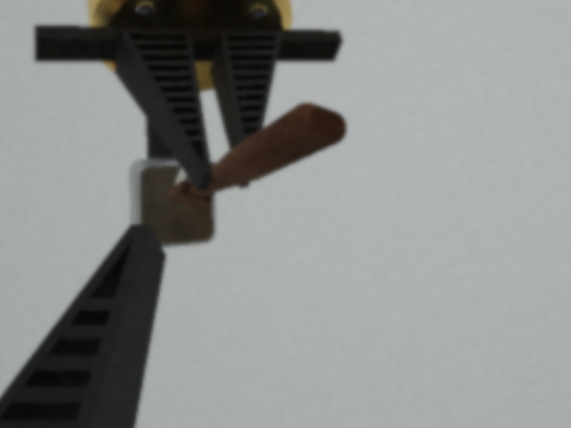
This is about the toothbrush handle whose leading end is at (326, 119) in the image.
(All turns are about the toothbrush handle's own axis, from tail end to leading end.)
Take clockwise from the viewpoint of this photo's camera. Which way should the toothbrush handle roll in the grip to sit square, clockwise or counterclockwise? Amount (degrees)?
Counterclockwise, 21°
